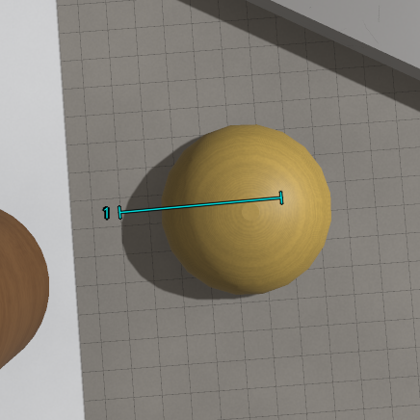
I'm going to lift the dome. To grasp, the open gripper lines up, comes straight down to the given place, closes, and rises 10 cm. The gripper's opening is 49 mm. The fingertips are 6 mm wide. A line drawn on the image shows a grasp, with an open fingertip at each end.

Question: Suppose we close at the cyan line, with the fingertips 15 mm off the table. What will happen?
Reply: A finger hits the dome on the way in.
